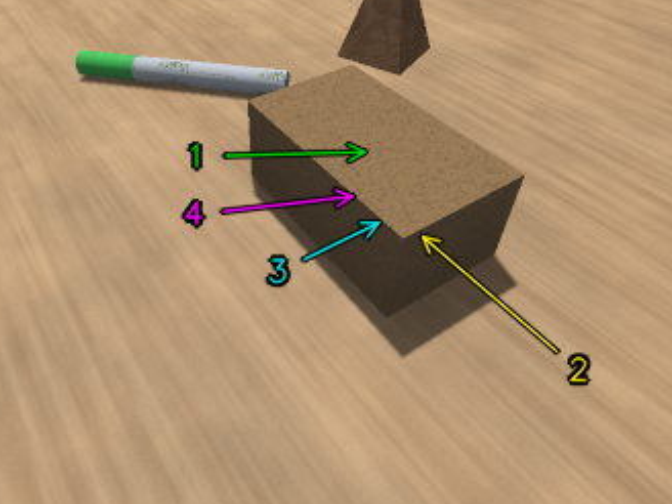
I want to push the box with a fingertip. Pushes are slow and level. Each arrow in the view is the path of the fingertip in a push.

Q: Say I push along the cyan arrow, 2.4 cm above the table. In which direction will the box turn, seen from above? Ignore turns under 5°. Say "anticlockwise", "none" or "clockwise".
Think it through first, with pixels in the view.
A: The push goes from (303, 259) to (378, 223).
In the view, it goes mostly right.
The center of mass is at (367, 175).
The push's line passes below the center of mass.
Pushing right, below the center of mass, turns it counterclockwise.
Answer: anticlockwise
